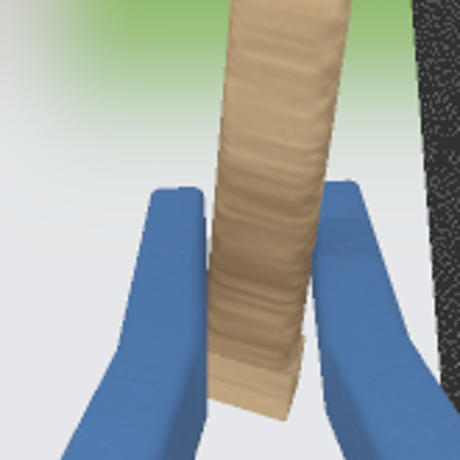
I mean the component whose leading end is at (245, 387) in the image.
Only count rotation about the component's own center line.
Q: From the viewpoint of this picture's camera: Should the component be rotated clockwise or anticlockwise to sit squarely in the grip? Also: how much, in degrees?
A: Anticlockwise, 18°
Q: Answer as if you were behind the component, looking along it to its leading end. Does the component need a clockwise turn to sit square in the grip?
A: No
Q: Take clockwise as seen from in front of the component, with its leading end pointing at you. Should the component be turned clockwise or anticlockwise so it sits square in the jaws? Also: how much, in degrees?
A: Clockwise, 18°
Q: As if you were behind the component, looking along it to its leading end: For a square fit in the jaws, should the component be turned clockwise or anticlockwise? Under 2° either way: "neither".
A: Anticlockwise
